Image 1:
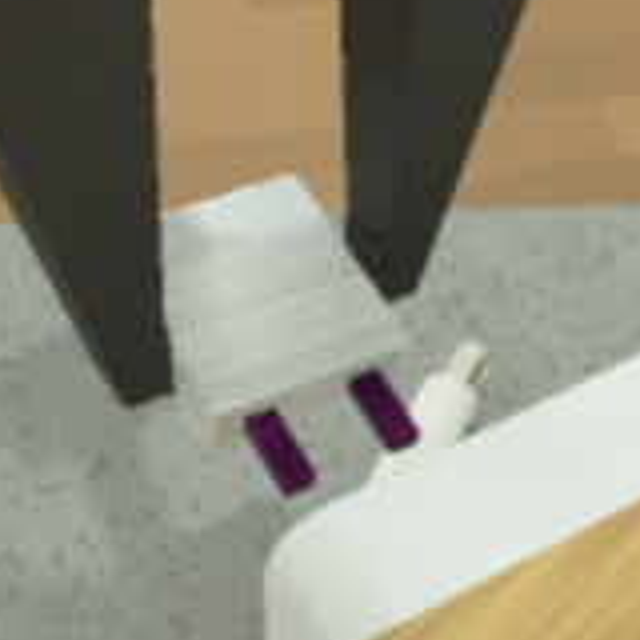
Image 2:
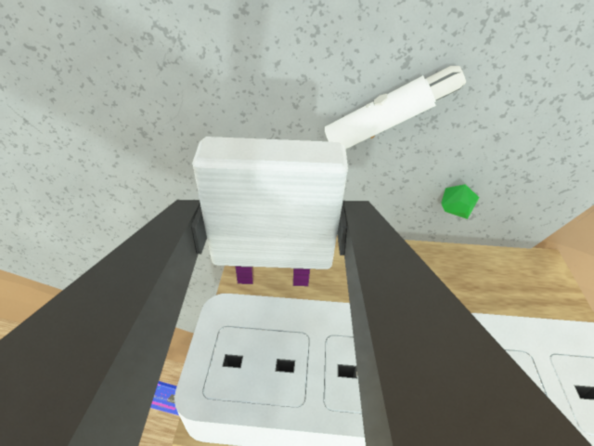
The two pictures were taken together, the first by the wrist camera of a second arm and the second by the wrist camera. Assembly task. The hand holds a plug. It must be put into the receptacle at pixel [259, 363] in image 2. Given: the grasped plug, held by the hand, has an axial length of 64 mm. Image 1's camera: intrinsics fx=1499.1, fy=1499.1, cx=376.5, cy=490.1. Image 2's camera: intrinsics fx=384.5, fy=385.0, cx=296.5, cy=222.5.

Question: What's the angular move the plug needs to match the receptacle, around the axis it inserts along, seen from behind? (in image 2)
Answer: 4 degrees clockwise
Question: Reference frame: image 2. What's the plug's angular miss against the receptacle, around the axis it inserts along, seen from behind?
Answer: 4 degrees counterclockwise
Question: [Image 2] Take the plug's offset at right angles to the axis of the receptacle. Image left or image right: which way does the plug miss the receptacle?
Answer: Image right
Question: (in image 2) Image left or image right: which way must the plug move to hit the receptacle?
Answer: Image left
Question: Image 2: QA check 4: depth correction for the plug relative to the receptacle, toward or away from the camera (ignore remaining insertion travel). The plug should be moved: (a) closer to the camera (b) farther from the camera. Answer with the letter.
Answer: a
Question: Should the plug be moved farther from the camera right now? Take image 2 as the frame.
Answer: No
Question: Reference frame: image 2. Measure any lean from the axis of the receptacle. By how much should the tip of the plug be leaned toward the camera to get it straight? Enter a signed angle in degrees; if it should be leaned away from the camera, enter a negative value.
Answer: 3°
